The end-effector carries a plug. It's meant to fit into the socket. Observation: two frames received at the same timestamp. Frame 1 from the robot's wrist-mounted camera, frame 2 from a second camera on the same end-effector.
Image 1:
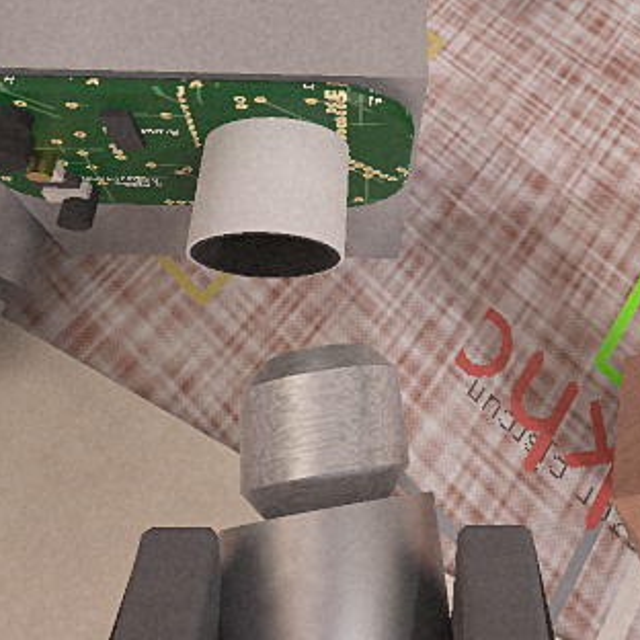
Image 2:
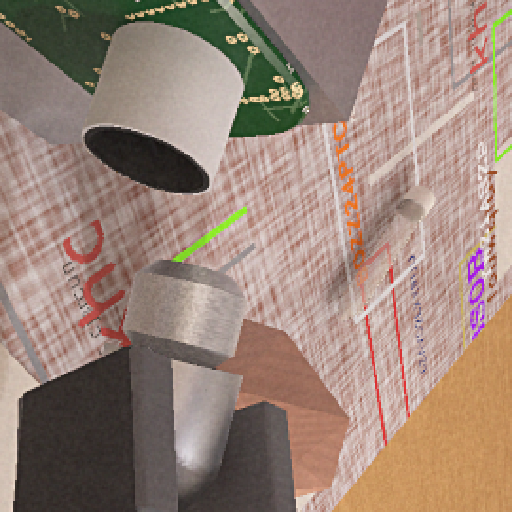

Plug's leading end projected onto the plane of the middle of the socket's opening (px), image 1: [326, 236]
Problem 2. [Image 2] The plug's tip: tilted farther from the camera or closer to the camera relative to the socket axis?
Closer
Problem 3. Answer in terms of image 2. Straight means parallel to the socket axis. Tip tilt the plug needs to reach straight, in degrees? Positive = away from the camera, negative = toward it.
+6.5°
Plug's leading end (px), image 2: [195, 270]
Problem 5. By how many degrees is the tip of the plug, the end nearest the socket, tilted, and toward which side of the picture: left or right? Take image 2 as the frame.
5.2° to the left
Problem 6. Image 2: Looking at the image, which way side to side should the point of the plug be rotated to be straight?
Right
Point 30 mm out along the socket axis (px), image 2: [87, 348]
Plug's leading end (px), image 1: [318, 356]
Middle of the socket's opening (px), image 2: [147, 162]
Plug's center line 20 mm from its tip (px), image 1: [333, 588]
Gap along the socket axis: 13 mm
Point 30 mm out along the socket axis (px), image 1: [233, 549]
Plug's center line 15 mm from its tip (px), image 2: [173, 365]
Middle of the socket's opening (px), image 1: [265, 256]
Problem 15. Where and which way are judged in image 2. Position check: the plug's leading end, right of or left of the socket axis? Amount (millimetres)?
Right, 12 mm
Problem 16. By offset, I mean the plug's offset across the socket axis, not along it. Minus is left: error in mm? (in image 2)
12 mm
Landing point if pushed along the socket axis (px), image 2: [222, 188]
